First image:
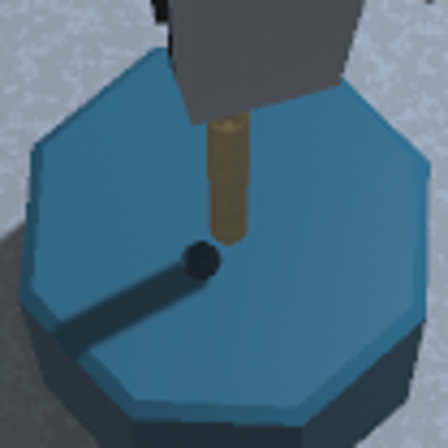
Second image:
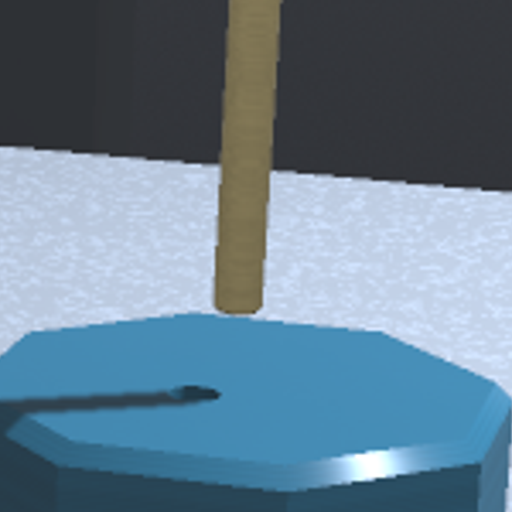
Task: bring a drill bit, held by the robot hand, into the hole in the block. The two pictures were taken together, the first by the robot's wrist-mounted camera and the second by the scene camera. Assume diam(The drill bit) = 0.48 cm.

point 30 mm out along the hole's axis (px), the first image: (194, 160)
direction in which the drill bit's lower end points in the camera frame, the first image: [0.00, 0.30, 0.95]
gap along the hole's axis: 8.6 mm
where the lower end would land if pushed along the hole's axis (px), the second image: (233, 395)
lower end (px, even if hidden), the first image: (228, 228)
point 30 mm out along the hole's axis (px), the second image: (208, 90)

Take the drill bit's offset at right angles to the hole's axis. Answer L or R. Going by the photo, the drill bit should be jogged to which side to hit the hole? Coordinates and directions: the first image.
L

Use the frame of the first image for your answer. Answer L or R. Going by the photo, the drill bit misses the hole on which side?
R

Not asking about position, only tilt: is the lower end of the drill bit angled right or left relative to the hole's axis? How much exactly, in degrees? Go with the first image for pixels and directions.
1° left
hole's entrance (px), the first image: (201, 260)
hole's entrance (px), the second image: (194, 393)
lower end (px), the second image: (237, 310)
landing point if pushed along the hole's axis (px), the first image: (229, 254)
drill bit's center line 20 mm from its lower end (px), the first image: (228, 159)
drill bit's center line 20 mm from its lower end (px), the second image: (249, 107)
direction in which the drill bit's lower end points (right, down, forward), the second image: [-0.05, 0.94, 0.32]
